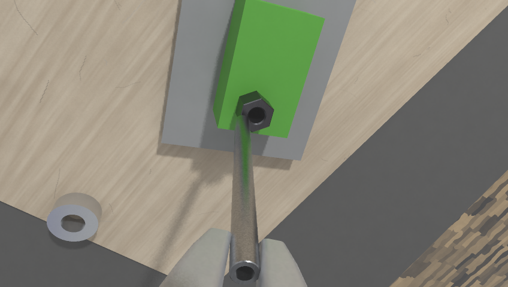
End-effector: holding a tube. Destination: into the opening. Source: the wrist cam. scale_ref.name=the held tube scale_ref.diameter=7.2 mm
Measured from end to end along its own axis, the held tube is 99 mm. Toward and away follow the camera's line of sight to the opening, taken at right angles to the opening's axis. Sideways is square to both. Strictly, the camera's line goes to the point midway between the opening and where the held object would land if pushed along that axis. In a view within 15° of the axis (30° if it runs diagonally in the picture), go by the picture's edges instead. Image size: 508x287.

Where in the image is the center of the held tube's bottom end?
(242, 122)
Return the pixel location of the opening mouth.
(256, 116)
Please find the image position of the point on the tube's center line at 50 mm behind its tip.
(243, 170)
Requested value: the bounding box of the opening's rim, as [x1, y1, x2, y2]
[248, 108, 265, 123]
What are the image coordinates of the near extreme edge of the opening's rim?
(253, 109)
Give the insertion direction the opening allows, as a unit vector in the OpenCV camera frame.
[-0.20, -0.46, 0.87]
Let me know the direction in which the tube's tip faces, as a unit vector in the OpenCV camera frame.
[-0.03, -0.41, 0.91]
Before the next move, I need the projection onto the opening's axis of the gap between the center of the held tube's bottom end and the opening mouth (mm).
3.5 mm
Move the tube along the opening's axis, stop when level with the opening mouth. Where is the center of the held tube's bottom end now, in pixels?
(241, 119)
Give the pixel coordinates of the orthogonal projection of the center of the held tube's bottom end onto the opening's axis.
(258, 118)
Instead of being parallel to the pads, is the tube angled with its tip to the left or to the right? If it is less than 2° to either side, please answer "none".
left
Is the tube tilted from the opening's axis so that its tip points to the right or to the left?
right
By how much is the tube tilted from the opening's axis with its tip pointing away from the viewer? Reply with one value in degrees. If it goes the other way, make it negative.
7
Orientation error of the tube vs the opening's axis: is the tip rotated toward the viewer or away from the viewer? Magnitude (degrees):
away, 7°
